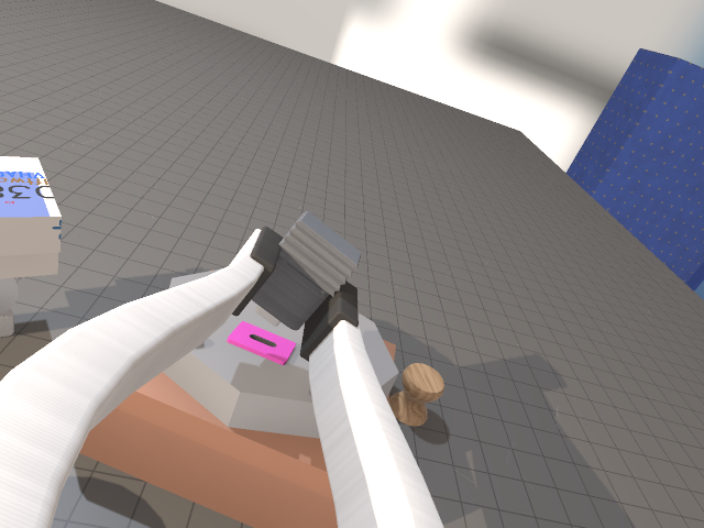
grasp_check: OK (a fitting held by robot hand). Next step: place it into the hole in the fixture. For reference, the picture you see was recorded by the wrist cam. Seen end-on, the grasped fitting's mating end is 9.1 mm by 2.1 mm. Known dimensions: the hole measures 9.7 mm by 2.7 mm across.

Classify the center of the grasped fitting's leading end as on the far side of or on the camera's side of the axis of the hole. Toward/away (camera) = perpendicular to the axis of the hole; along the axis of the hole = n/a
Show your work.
Tip at (265, 317), hole at (263, 340)
Gap along the axis ≈ 13.5 mm
Pushed straight in, it lands at (254, 352)
Its miss has a component of 13.6 px towards the camera
Scale that way ≈ 1.58 px/mm
Offset = 13.6 / 1.58 = 8.6 mm
Answer: Camera's side
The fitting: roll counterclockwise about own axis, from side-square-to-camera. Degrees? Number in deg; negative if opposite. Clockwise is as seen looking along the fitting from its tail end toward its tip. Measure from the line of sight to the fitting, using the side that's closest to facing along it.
4
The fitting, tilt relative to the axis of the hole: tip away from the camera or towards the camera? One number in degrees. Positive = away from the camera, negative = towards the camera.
4
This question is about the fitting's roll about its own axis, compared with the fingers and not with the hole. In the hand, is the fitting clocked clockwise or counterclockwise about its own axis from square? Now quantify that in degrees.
8 deg clockwise
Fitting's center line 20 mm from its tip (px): (301, 274)
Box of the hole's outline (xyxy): [250, 334, 276, 346]
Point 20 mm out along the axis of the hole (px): (280, 291)
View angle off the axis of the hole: 59 deg
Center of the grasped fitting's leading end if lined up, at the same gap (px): (274, 307)
